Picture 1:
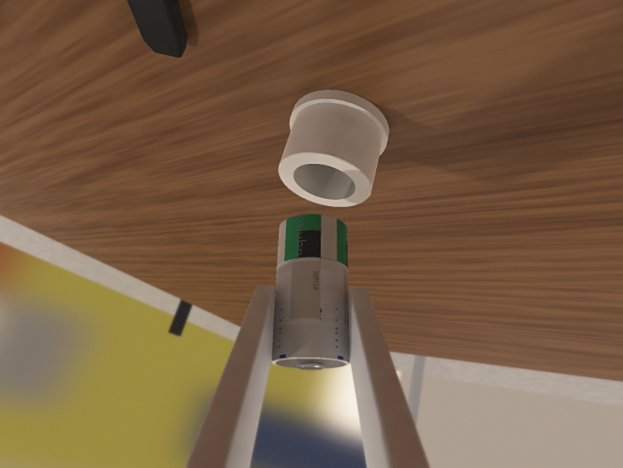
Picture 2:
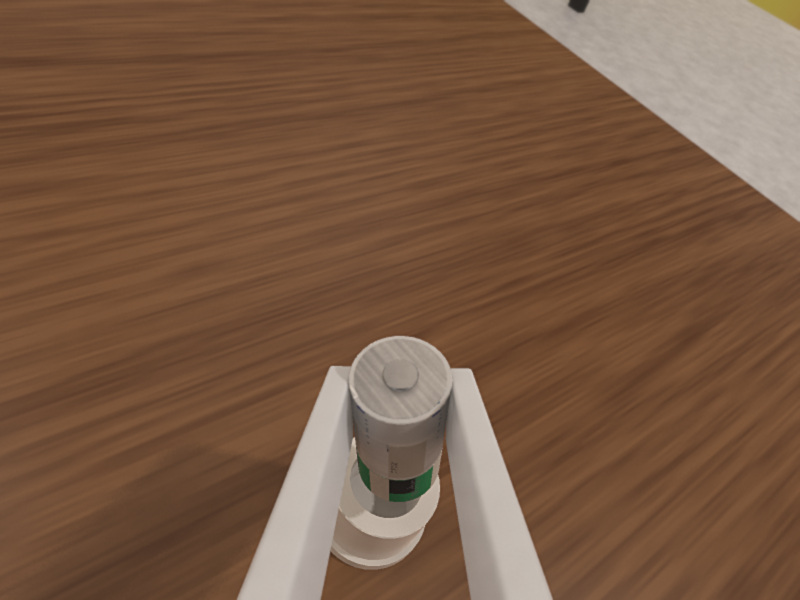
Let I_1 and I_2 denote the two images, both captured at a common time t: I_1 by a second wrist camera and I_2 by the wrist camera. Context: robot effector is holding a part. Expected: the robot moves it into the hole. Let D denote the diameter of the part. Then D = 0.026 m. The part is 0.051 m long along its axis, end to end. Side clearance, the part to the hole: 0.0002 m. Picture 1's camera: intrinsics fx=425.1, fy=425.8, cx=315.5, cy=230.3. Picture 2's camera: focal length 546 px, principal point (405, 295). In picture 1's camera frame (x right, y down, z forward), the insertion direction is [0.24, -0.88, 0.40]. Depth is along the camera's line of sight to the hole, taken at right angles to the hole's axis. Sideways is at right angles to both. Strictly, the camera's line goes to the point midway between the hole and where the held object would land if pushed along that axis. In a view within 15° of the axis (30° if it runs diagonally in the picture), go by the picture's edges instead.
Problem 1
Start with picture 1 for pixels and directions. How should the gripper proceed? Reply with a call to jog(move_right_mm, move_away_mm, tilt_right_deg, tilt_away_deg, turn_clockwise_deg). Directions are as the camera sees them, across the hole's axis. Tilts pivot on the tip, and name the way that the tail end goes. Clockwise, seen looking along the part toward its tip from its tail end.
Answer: jog(-0.8, 3.6, -13, 2, 0)

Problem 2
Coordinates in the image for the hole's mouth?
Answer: (324, 182)

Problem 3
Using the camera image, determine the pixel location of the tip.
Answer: (313, 228)

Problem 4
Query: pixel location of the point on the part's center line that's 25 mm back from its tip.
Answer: (312, 291)

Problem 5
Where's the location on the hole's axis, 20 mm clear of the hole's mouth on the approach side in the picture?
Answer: (312, 225)

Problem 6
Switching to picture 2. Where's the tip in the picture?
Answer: (398, 461)

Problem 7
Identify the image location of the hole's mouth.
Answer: (387, 480)

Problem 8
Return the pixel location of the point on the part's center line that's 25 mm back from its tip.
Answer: (399, 424)

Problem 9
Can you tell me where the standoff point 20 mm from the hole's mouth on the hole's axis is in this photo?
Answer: (400, 455)

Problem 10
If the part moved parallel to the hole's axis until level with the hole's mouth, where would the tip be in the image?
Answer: (383, 489)

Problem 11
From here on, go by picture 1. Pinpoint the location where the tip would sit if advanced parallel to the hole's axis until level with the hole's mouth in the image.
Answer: (327, 178)

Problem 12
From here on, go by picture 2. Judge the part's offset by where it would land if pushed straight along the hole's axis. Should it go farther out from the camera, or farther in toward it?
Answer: Farther out from the camera, 3.7 mm.

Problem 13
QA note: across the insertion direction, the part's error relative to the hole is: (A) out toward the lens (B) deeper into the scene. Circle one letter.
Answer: A
